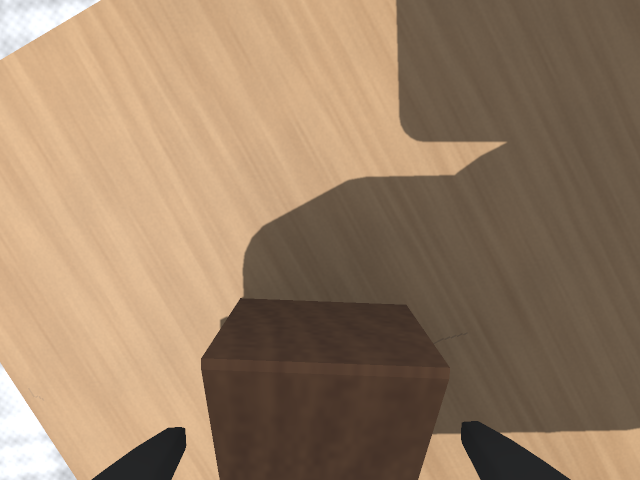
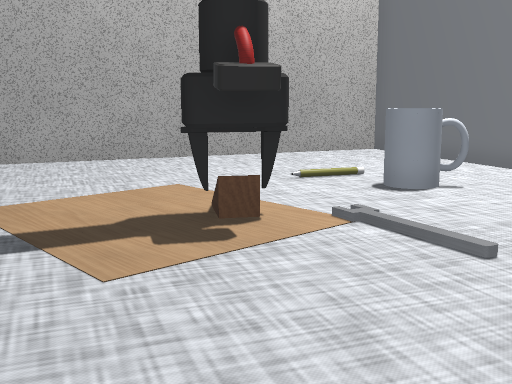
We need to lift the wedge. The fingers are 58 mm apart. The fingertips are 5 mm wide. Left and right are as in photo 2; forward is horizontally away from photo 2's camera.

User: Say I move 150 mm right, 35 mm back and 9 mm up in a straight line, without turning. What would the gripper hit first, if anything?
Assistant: The wedge
